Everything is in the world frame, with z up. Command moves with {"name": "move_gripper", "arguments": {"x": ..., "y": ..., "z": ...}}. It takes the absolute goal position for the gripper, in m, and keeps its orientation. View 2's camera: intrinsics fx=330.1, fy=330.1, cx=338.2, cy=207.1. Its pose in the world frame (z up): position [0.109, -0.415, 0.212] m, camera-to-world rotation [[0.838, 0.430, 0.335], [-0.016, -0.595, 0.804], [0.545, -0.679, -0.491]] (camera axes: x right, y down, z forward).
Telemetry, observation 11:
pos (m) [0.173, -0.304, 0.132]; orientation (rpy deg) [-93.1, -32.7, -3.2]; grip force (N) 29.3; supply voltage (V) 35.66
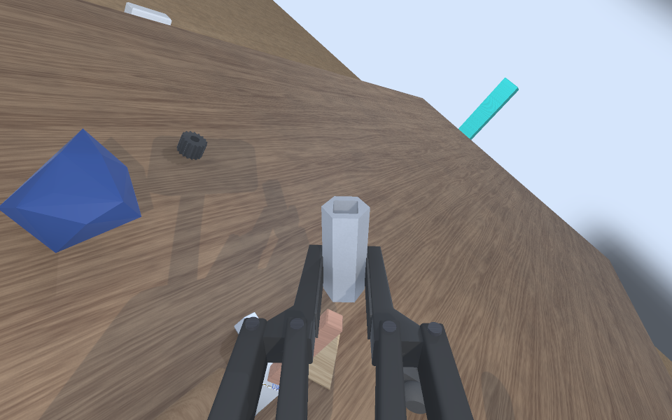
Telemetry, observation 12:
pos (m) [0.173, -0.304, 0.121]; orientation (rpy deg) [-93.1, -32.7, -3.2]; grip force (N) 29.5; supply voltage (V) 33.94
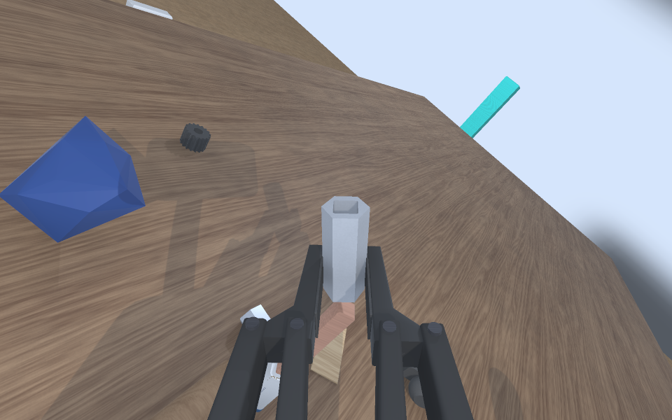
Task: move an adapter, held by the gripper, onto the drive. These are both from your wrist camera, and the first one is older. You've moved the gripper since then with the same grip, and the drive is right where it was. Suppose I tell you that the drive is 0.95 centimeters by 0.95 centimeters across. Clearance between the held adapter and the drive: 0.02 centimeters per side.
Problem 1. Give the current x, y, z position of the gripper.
[0.173, -0.304, 0.121]
